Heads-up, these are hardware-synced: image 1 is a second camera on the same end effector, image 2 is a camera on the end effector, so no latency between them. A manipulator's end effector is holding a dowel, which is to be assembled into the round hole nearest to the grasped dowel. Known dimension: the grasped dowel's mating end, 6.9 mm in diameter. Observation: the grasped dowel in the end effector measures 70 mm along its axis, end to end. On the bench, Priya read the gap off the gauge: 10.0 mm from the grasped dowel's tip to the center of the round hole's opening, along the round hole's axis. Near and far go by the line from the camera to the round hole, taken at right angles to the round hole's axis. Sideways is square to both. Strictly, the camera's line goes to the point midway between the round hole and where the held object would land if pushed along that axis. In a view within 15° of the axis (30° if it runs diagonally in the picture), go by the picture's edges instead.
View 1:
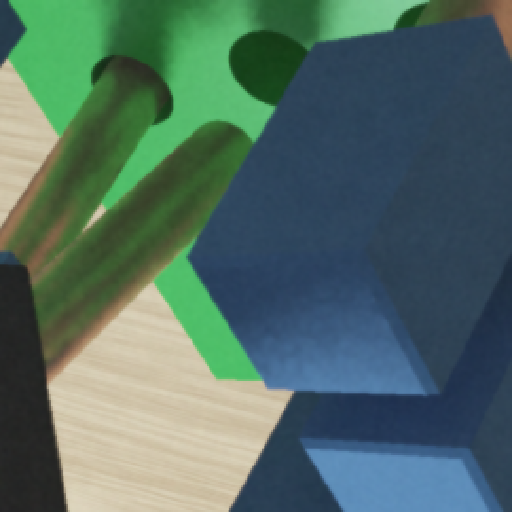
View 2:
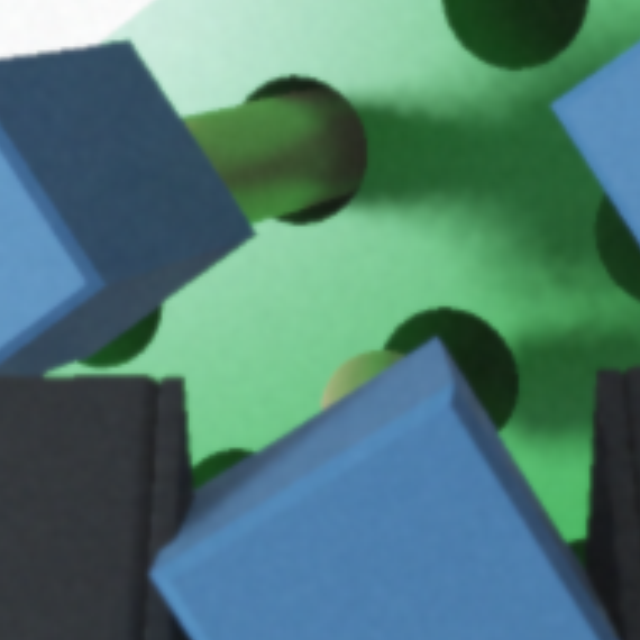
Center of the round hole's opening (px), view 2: (447, 380)

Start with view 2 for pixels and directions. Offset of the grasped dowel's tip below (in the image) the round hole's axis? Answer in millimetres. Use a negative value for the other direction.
-0.5
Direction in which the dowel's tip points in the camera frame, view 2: [-0.01, -0.18, 0.98]
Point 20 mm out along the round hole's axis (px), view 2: (337, 442)
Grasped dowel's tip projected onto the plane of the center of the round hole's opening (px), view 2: (432, 379)
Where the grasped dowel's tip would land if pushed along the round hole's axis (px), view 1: (272, 77)
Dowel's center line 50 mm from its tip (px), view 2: (390, 537)
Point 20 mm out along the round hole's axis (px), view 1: (179, 228)
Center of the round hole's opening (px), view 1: (274, 70)
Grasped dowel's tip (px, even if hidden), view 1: (226, 153)

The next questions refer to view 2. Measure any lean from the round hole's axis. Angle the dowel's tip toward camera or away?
toward

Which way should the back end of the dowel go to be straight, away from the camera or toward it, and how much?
Away from the camera, 19.1 degrees.
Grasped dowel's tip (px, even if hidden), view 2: (380, 408)

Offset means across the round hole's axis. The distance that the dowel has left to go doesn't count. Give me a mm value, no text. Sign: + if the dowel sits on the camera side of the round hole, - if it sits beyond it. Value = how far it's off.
-0.8
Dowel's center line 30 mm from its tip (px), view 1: (58, 313)
